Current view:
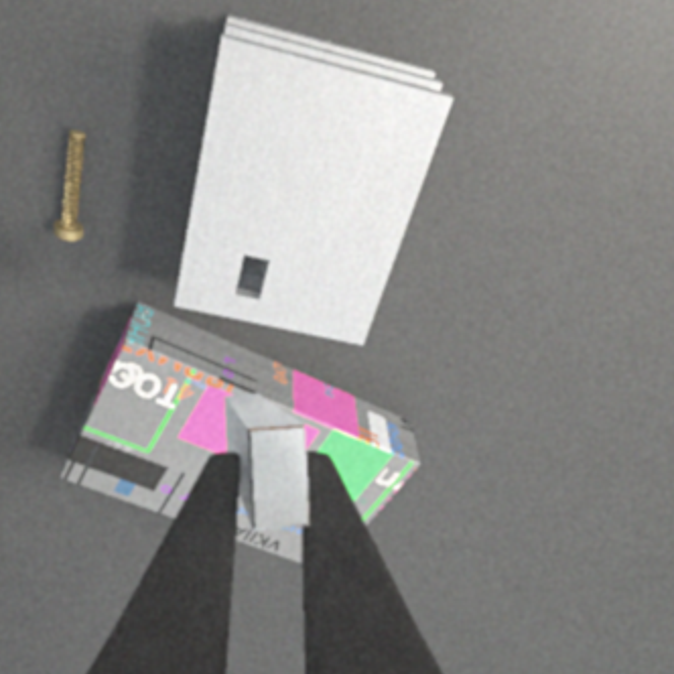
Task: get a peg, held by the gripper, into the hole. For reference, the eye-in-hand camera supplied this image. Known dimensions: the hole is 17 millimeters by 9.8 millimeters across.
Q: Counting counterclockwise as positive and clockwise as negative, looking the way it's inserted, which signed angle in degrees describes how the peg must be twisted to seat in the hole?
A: -14°
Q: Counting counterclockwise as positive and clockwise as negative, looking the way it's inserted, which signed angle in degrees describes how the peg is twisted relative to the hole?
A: 14°
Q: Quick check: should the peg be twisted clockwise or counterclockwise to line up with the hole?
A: clockwise
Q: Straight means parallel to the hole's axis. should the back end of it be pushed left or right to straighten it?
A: left
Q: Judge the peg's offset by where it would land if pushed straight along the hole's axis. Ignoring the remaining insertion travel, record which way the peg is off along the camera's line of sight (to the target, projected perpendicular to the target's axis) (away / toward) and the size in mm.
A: Toward, 2.8 mm
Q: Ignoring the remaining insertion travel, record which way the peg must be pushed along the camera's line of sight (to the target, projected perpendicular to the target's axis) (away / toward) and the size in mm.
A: Away, 2.8 mm
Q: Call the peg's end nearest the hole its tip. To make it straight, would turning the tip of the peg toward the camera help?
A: Yes
